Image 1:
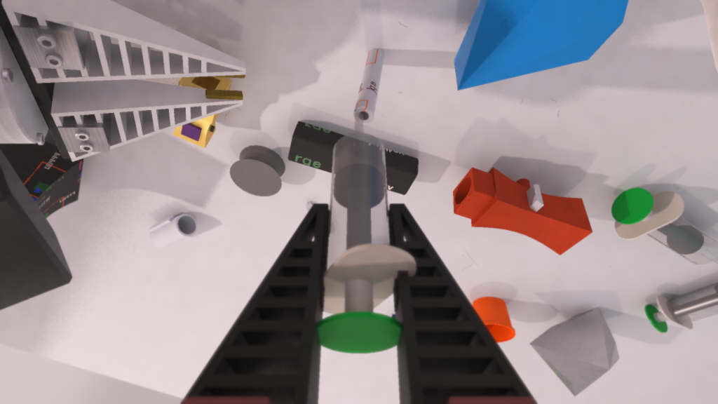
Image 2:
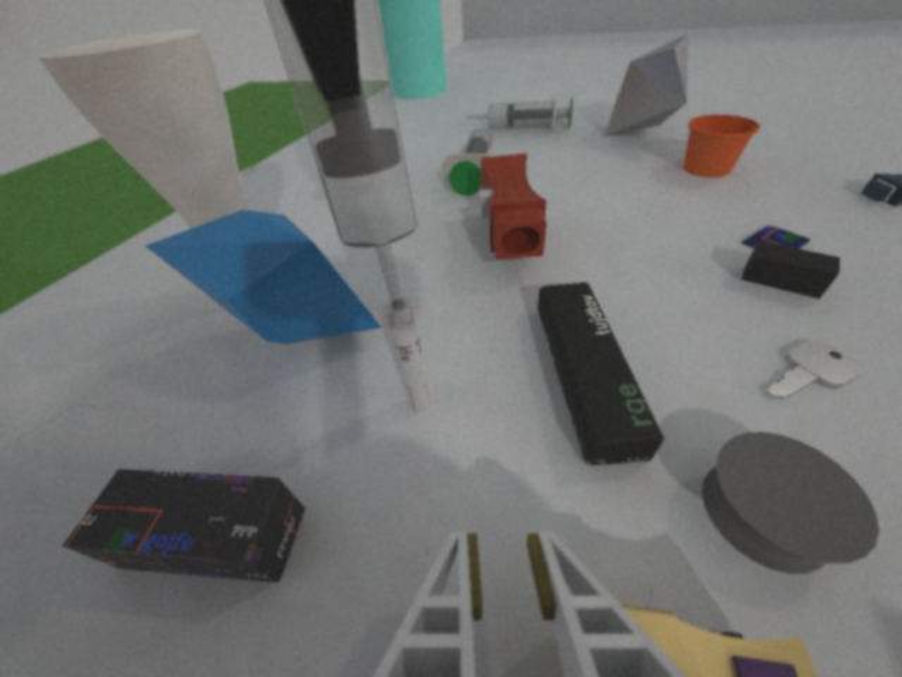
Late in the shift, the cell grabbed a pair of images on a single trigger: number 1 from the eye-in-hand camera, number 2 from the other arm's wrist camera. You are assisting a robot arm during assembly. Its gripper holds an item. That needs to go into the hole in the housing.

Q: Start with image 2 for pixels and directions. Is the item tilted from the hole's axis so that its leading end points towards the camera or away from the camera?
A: Towards
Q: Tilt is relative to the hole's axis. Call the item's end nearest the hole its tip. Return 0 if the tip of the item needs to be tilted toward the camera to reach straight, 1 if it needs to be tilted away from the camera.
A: 1
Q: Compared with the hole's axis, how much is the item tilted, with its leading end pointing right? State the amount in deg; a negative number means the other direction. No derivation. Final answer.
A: 1
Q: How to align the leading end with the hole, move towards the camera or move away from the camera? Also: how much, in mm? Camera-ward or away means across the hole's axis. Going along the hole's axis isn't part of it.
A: Away, 2 mm
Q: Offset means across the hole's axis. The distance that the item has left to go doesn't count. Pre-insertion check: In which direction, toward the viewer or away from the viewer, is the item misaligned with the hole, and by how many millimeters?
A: Toward the viewer, 2 mm
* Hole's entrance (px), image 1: [363, 115]
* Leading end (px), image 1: [359, 115]
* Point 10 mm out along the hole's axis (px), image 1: [360, 130]
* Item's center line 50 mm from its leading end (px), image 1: [359, 203]
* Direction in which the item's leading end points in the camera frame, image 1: [0.00, -0.75, 0.66]
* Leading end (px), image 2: [398, 307]
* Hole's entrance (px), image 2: [397, 304]
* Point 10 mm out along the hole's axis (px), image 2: [391, 276]
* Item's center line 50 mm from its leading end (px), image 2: [349, 113]
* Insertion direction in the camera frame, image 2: [0.08, 0.70, 0.71]
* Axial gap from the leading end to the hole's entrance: 0 mm
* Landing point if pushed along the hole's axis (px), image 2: [398, 308]
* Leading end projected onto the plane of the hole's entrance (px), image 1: [359, 115]
